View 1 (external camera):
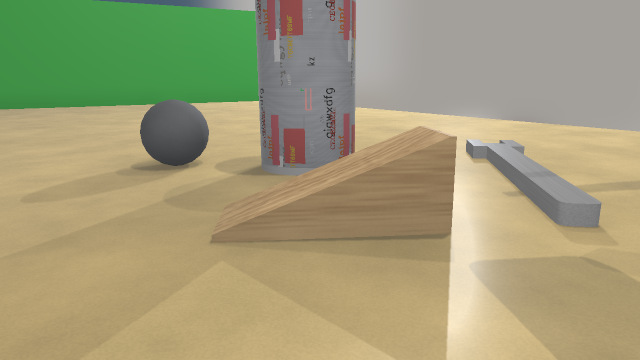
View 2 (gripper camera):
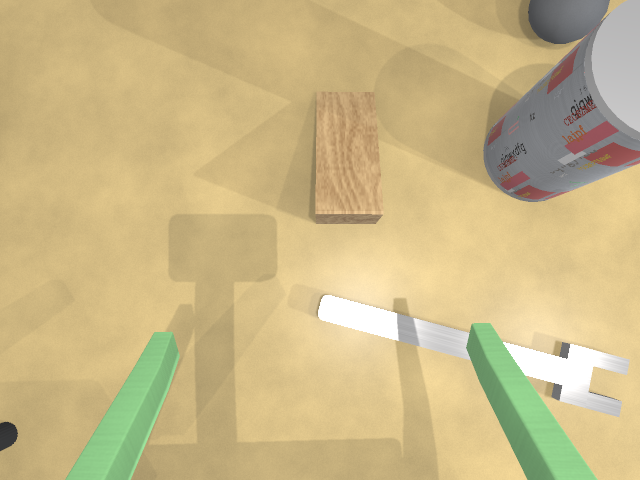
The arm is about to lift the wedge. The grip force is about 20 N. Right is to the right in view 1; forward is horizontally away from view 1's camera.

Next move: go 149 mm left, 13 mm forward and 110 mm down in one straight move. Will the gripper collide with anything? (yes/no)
no
